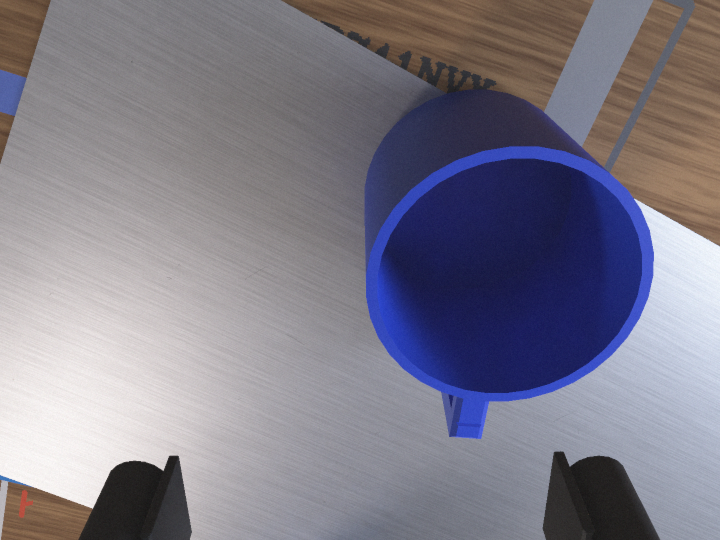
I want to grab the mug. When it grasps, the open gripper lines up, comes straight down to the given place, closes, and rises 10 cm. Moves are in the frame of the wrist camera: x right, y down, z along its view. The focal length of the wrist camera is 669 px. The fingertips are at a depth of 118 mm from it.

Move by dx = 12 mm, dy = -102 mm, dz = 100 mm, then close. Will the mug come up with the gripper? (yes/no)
no

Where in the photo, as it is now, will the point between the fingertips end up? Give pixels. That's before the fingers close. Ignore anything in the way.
(399, 79)
